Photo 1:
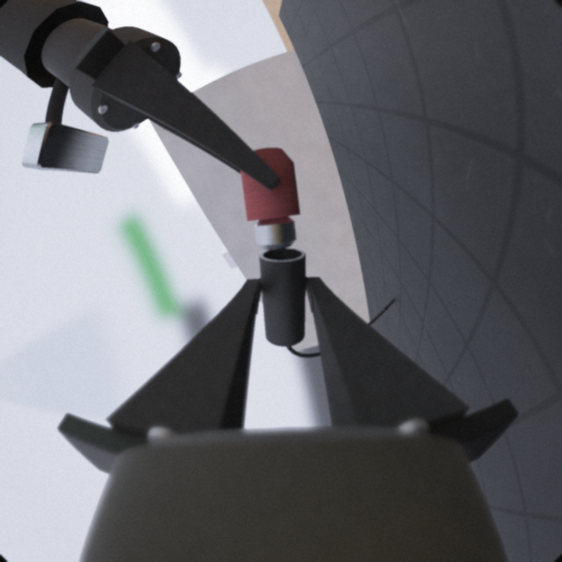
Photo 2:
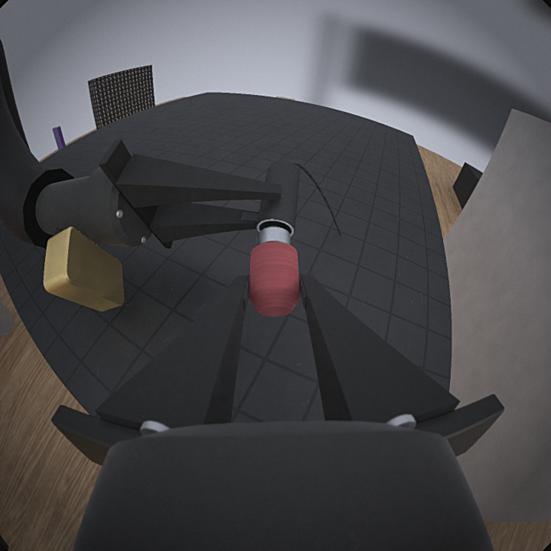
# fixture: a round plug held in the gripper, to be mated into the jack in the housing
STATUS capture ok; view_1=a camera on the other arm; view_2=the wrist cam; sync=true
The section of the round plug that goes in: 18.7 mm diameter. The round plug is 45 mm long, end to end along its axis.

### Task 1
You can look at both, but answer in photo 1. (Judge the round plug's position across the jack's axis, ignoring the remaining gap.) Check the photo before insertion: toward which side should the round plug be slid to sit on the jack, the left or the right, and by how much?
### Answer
The right, 2.2 mm
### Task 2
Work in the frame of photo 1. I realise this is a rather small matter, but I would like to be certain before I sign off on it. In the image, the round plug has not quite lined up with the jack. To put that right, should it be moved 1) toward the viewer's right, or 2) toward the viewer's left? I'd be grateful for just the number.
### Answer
1
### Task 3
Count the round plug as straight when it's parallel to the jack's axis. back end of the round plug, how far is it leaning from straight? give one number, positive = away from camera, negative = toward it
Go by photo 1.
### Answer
+8°
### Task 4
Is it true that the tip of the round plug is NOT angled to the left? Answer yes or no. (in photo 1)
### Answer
yes
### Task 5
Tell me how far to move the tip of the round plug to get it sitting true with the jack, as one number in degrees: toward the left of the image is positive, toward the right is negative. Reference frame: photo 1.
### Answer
5°
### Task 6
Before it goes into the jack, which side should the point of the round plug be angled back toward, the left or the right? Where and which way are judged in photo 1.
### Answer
It should be angled back toward the left.
